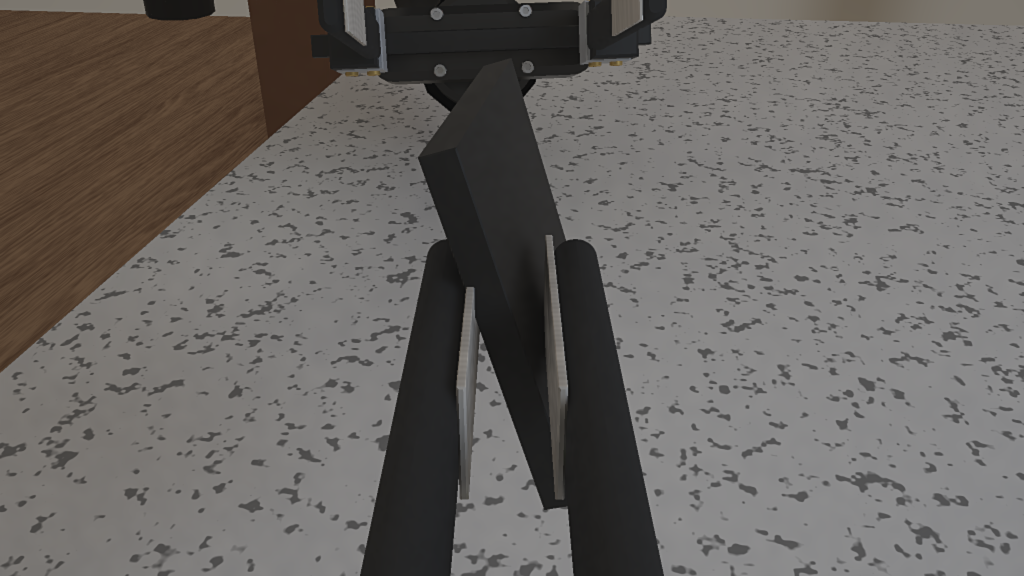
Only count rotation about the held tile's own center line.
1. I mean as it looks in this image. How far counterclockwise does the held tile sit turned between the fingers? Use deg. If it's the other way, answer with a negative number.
17
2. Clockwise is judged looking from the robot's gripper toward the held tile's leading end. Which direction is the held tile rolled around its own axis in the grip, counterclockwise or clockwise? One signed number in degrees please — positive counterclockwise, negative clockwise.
17
